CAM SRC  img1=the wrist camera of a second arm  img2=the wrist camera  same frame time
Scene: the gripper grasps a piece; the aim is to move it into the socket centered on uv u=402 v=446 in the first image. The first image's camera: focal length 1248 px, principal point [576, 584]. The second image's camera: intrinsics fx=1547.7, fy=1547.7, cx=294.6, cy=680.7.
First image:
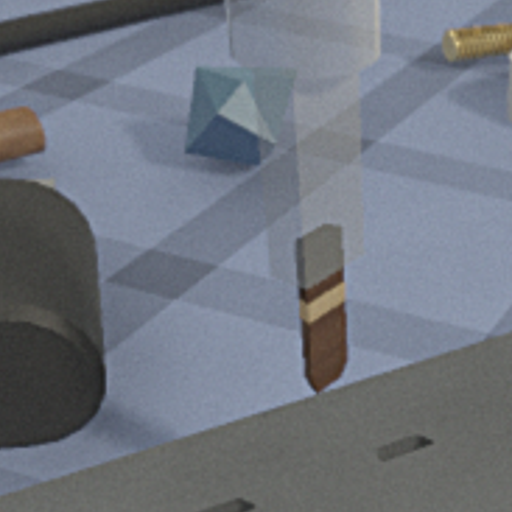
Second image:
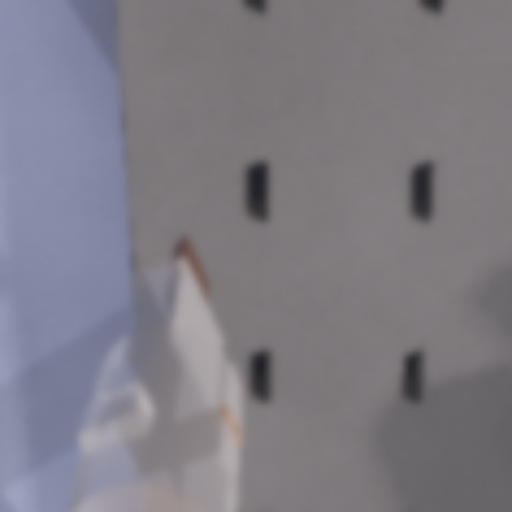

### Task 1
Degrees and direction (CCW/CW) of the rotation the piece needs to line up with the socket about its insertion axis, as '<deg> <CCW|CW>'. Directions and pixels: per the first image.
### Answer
22 CW
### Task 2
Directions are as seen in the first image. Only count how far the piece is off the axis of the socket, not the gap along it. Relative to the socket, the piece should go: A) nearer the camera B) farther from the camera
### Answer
A
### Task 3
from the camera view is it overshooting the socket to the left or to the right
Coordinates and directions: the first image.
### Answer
to the left
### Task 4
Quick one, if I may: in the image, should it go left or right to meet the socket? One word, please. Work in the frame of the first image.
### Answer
right
